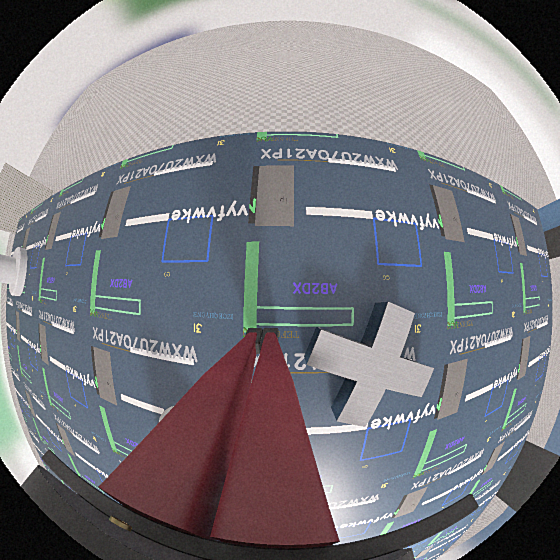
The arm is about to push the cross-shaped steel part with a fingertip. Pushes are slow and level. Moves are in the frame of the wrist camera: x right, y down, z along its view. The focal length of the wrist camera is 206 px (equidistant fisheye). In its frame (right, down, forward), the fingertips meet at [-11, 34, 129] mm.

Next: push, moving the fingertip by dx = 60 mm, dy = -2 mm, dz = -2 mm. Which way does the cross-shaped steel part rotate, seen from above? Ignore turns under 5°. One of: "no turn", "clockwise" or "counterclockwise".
clockwise
